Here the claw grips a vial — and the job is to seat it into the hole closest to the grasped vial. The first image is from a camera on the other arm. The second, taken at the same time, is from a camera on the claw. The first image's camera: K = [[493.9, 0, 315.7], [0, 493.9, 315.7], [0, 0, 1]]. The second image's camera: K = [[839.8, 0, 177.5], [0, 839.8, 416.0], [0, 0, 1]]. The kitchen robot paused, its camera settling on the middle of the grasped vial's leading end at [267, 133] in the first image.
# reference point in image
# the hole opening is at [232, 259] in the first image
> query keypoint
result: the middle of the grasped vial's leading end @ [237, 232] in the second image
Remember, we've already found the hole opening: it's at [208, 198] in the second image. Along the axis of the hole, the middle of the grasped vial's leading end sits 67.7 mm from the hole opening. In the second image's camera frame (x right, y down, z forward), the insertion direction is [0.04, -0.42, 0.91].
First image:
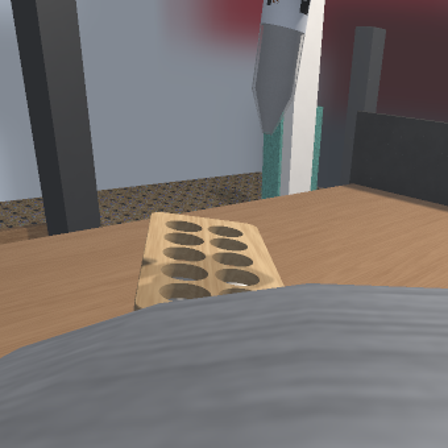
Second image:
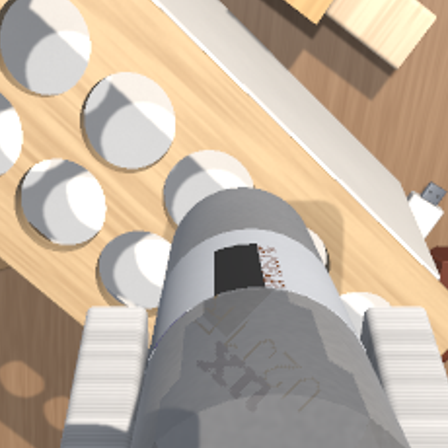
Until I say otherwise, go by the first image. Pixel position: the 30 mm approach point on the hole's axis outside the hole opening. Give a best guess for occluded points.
[240, 205]
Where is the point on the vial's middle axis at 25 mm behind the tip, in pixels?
[275, 79]
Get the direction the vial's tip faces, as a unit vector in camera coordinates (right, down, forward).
[-0.20, 0.89, 0.41]
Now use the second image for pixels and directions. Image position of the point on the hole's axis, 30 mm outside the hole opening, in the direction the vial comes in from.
[207, 224]
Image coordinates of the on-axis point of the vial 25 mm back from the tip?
[242, 271]
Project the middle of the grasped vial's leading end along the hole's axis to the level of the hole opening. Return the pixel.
[230, 170]
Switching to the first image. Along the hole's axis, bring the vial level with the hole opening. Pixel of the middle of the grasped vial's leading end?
[247, 260]
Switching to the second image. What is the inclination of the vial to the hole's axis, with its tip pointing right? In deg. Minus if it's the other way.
0
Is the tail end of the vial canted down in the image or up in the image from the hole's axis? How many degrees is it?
0°
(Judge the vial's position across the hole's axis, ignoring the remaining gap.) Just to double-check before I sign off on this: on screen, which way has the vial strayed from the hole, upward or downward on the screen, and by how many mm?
Upward, 6.6 mm
